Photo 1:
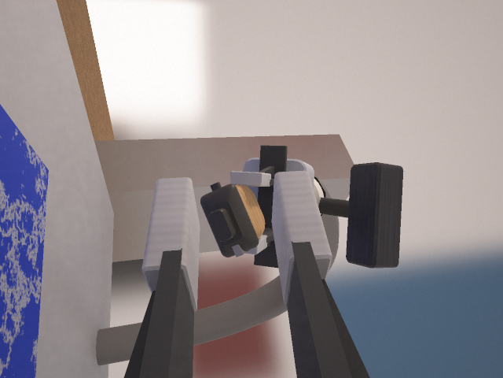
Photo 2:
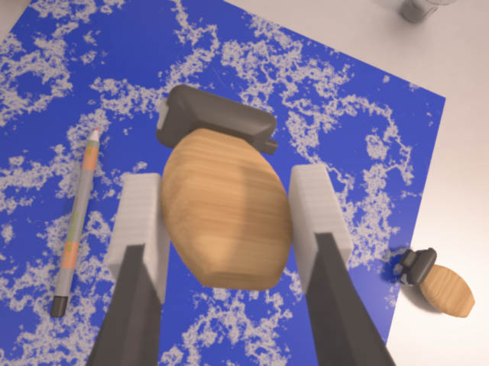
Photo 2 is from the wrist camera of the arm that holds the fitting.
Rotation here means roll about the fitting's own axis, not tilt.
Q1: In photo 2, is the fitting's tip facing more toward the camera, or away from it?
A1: Away
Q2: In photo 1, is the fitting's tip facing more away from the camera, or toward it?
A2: Toward
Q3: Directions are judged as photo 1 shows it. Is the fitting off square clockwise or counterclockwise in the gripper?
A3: Counterclockwise
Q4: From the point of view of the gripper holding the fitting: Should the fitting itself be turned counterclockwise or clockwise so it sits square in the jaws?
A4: Counterclockwise
